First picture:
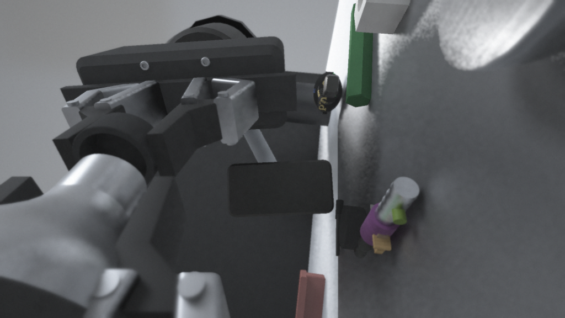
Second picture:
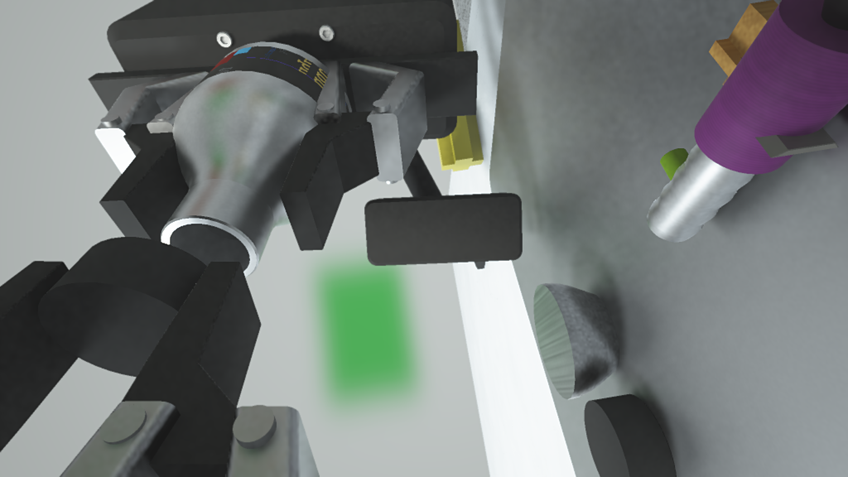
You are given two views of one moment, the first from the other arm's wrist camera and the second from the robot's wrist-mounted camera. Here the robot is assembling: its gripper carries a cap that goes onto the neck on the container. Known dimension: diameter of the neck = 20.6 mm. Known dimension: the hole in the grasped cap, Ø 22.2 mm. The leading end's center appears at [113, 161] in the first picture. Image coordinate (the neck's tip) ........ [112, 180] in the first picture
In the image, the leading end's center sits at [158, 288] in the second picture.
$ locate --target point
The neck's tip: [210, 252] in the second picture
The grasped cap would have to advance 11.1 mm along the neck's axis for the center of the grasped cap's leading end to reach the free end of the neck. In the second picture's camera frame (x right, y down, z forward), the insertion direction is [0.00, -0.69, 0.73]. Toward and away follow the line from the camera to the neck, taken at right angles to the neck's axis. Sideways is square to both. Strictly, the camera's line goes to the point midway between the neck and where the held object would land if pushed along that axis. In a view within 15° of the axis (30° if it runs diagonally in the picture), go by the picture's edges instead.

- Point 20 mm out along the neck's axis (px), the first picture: [139, 144]
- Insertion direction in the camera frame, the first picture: [0.00, 0.59, -0.81]
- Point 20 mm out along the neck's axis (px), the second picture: [169, 328]
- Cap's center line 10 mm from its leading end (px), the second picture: [131, 328]
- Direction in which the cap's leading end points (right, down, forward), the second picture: [0.00, -0.63, 0.78]
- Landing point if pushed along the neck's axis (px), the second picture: [182, 249]
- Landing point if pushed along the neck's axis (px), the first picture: [95, 183]
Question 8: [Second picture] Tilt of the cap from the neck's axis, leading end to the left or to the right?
Right
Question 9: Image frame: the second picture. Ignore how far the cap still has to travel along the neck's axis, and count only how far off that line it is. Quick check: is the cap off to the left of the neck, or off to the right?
It's off to the left.
